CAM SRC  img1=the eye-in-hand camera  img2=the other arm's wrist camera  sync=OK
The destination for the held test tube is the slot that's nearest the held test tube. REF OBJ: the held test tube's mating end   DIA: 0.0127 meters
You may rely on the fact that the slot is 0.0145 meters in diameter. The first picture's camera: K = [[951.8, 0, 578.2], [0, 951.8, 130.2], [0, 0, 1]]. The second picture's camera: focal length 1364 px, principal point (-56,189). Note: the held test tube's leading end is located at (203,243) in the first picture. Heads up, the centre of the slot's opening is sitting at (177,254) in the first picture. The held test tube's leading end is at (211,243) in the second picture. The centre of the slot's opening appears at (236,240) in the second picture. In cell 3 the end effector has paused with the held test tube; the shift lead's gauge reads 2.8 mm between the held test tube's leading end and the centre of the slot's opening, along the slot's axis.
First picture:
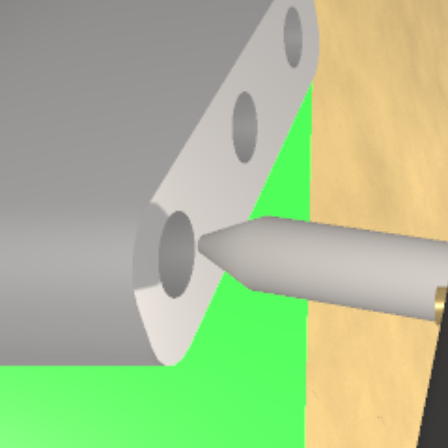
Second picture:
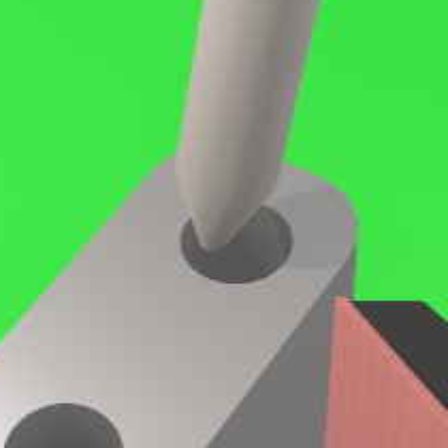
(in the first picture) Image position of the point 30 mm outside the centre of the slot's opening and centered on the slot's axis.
(357,254)
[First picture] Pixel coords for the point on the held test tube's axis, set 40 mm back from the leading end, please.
(418,277)
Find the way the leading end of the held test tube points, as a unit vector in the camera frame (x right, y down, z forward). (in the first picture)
[-0.96, -0.10, 0.26]
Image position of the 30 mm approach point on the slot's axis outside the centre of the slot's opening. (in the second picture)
(228,73)
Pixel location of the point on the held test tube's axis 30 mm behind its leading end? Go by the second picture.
(252,42)
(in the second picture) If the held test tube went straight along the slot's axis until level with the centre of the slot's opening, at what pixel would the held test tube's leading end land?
(212,257)
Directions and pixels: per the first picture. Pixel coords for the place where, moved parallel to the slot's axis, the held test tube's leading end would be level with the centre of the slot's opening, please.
(187,243)
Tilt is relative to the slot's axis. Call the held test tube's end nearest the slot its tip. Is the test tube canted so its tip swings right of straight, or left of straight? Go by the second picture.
Left
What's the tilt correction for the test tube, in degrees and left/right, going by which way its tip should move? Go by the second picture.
12° right
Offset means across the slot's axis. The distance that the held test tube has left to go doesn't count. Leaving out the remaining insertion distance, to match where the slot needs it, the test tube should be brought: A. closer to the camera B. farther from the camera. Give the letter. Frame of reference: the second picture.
B
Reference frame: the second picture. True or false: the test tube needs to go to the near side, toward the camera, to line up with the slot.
False
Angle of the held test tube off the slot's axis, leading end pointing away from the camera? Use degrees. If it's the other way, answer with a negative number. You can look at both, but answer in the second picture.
-11
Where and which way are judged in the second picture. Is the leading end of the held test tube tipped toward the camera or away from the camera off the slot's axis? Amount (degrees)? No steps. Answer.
Toward, 11 degrees
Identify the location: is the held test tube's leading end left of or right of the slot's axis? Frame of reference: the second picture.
Left
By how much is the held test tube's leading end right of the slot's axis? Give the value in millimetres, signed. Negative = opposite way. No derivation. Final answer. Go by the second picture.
-3.1
